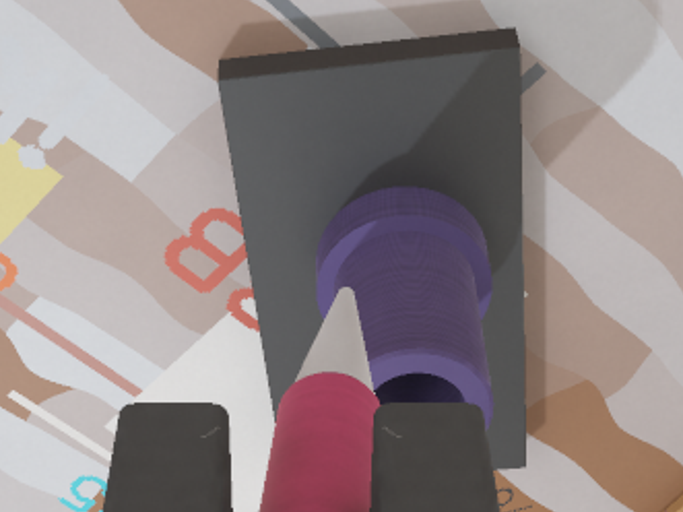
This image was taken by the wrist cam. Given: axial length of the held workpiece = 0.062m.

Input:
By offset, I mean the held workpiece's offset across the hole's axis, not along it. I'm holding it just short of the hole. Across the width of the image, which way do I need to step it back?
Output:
To the right.

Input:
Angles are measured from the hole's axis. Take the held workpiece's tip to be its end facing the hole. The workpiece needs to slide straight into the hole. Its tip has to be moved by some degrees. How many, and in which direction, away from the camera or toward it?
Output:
9 degrees, toward the camera.

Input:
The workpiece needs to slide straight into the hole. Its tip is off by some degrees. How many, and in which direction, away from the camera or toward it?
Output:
9 degrees, away from the camera.

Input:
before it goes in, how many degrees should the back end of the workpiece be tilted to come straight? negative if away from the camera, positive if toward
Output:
-9°

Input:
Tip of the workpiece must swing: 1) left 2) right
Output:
1

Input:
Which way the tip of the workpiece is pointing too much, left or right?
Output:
It points too much to the right.

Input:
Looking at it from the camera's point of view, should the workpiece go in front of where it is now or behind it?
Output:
behind

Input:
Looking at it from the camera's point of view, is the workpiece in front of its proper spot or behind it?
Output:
front

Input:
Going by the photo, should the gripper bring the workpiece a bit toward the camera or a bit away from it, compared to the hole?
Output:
A bit away from the camera, 18.8 mm.
